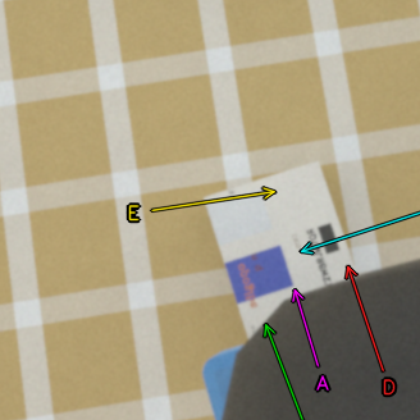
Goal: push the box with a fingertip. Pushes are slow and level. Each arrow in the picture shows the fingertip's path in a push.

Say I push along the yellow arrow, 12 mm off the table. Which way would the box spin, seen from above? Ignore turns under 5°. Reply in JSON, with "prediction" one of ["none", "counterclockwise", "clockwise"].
{"prediction": "clockwise"}
